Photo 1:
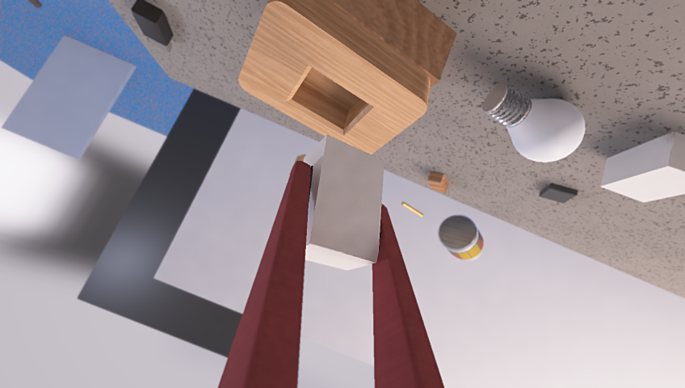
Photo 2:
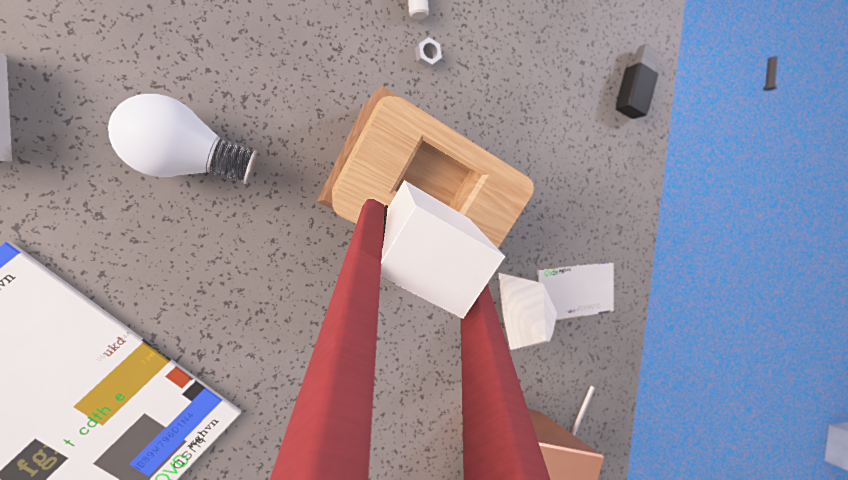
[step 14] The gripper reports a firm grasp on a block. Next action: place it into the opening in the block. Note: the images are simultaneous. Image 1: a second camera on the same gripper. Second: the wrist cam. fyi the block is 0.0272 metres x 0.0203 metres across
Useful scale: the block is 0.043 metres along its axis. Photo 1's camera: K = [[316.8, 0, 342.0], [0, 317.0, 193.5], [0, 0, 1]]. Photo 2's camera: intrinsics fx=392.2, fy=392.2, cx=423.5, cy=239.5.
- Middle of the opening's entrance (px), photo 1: (328, 104)
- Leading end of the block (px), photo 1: (343, 158)
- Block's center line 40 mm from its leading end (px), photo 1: (331, 250)
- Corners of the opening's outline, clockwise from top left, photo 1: (310, 70), (368, 107), (342, 132), (290, 101)
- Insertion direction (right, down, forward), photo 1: [0.22, -0.84, 0.49]
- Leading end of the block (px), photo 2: (422, 223)
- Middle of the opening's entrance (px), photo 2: (440, 184)
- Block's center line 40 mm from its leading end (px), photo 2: (438, 261)
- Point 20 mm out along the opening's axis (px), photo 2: (453, 195)
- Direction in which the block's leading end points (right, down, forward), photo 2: [-0.11, -0.29, 0.95]
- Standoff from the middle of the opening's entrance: 35.0 mm
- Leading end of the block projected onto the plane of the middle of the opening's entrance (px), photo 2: (405, 199)
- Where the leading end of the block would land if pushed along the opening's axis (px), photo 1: (359, 100)
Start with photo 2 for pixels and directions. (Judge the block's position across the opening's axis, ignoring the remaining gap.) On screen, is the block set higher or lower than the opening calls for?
lower
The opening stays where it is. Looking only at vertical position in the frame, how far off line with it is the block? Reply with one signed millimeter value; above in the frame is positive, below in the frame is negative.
-6.0 mm
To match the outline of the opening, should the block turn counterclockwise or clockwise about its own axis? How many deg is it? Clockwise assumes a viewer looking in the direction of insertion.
Counterclockwise, 1°
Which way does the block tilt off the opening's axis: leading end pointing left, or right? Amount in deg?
Right, 6°
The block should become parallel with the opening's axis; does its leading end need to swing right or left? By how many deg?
Left, 6°
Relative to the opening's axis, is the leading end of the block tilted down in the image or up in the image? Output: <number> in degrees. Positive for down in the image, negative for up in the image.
4
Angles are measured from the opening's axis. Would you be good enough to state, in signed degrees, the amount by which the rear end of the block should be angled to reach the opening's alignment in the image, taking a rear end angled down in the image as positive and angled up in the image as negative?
+4°
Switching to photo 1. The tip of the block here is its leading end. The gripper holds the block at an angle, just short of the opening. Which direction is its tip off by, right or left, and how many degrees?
Left, 7 degrees
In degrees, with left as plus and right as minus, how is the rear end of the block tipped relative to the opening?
-7°
